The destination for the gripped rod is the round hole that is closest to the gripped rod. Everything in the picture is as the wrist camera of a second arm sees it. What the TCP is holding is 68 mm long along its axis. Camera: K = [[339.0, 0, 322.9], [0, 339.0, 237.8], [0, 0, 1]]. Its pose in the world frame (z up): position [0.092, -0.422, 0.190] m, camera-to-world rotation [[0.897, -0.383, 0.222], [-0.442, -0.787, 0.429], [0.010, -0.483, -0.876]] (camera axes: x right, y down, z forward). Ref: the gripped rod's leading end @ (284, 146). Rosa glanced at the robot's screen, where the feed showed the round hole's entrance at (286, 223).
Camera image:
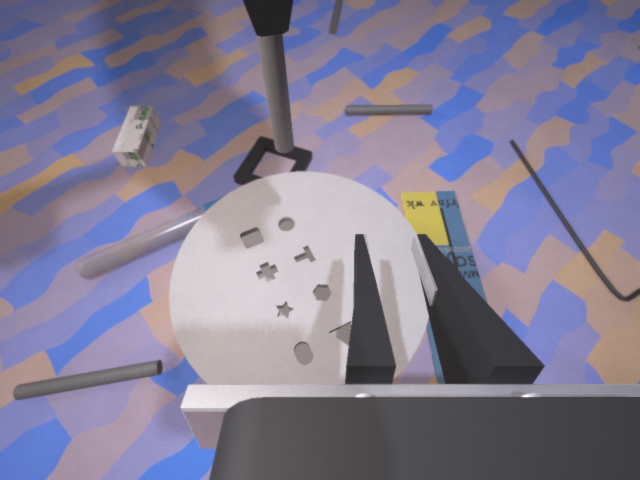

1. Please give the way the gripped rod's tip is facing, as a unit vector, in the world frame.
[-0.01, -0.06, -1.00]
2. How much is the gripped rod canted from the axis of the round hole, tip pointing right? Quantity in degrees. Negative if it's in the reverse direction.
0
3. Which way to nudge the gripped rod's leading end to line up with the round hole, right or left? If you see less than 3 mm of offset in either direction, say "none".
Left
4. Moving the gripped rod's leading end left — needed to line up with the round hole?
Yes
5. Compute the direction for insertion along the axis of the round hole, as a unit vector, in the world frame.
[0.00, 0.00, -1.00]
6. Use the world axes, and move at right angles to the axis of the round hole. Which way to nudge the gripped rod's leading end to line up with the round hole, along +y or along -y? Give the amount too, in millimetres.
+y, 0.8 mm
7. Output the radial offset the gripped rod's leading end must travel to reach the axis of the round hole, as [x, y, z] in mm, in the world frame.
[-3.9, 0.8, 0.0]
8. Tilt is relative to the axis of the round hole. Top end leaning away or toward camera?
away
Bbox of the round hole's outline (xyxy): [278, 216, 294, 230]
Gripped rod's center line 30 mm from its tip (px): (274, 74)
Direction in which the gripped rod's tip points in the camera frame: [0.01, 0.53, 0.85]
